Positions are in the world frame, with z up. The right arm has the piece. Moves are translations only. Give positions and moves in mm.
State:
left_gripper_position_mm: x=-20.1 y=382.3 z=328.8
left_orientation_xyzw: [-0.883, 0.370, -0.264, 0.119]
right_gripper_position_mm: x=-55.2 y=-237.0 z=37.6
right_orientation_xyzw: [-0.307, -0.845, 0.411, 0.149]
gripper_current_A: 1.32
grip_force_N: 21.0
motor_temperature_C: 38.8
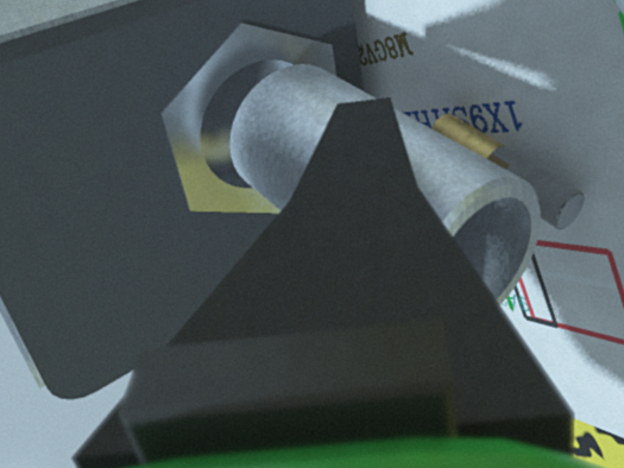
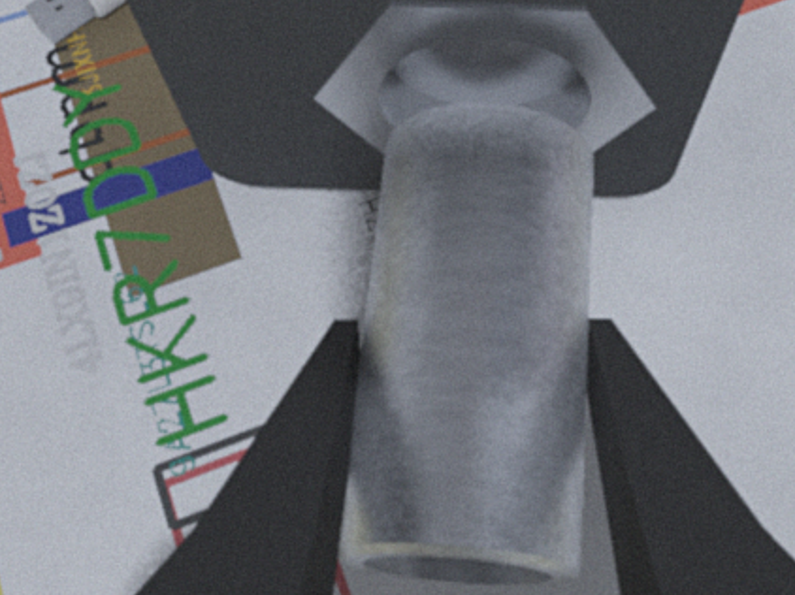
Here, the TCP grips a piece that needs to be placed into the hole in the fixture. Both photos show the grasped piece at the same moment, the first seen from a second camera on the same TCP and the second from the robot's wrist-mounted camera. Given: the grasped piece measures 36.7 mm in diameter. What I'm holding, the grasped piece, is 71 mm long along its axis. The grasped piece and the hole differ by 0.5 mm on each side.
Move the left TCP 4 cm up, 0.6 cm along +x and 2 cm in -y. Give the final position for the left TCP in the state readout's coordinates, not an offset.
x=-14.1 y=362.3 z=368.8
